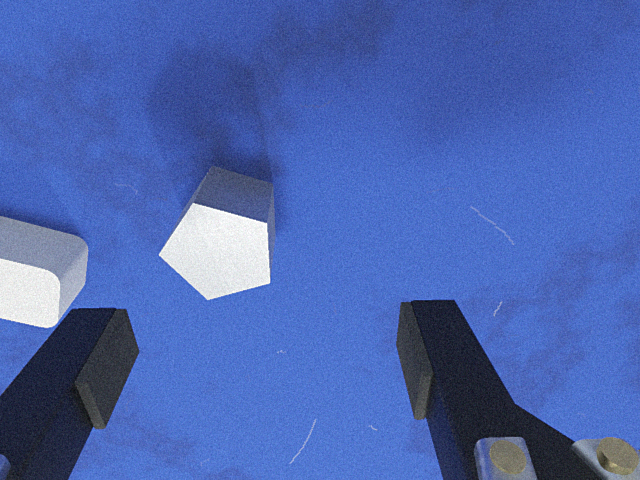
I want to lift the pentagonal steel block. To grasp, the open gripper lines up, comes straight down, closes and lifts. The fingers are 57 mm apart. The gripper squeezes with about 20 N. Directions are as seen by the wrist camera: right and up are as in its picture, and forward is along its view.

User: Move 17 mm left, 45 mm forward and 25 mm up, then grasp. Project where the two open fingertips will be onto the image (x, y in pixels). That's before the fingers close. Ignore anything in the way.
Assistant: (142, 221) and (321, 217)

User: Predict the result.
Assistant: It's held firmly, and lifts cleanly.
